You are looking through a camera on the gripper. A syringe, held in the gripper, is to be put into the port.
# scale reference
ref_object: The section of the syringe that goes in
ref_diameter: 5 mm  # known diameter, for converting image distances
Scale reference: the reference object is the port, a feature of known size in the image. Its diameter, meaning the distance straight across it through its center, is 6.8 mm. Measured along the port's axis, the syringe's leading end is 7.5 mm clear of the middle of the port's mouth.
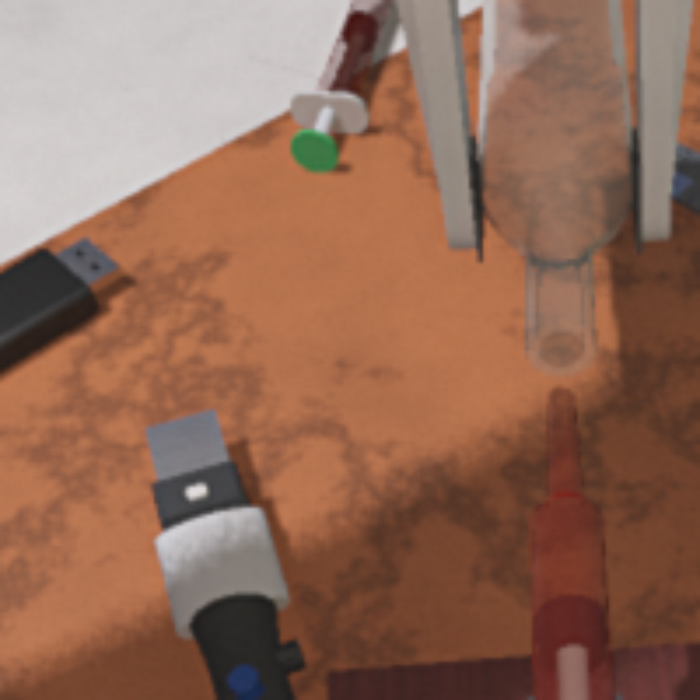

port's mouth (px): (561, 349)
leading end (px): (561, 397)
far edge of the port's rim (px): (561, 367)
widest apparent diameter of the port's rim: 46 px
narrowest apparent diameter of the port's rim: 35 px
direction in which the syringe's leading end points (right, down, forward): [-0.04, -0.80, 0.60]
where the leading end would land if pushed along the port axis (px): (560, 362)
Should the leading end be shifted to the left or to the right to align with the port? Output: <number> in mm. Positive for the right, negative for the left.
0.1
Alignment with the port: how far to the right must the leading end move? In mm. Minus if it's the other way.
0.1
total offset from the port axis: 2.4 mm
